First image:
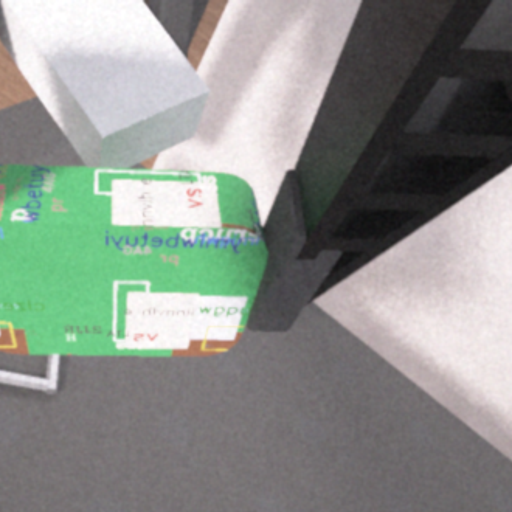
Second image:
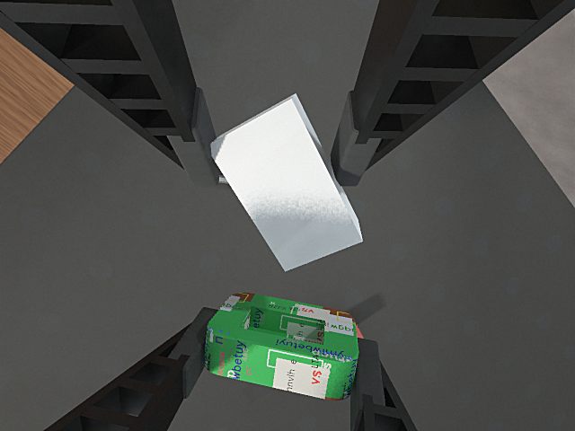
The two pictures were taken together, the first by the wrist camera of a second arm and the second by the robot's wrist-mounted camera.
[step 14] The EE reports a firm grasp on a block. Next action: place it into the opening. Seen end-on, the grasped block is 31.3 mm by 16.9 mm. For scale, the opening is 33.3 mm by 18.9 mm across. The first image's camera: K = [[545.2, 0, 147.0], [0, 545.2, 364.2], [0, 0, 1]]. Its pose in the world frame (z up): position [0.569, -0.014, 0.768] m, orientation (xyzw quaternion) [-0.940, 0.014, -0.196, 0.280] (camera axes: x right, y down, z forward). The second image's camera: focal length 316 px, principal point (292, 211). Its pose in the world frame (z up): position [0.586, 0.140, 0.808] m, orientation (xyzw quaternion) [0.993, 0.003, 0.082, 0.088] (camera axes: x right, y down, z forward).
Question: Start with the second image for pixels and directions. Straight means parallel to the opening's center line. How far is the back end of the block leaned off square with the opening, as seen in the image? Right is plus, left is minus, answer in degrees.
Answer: -34°

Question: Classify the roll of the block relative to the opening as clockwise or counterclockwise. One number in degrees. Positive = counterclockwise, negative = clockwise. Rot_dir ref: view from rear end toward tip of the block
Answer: 0

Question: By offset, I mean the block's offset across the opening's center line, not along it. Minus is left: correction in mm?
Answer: -10.6 mm

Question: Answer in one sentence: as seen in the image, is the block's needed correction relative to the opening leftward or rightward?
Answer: Its needed correction is leftward.

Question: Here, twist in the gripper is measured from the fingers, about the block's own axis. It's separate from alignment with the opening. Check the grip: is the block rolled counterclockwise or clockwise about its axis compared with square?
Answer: Clockwise

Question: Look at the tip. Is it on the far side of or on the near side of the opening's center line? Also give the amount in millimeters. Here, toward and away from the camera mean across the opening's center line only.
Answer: Near side, 0.4 mm

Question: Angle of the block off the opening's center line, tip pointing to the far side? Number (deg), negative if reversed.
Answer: 18
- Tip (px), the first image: (152, 137)
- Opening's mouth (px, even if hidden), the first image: (109, 233)
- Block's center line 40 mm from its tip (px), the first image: (70, 23)
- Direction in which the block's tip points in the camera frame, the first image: [0.55, 0.82, -0.16]
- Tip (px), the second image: (322, 245)
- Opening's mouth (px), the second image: (284, 323)
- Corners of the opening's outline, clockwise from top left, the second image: (251, 306), (325, 320), (323, 344), (238, 327)
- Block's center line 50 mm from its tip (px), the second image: (257, 129)
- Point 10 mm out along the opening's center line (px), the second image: (287, 301)
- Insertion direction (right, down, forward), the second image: [-0.13, 0.98, 0.16]
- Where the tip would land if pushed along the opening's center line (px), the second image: (309, 328)
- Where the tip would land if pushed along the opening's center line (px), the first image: (158, 235)
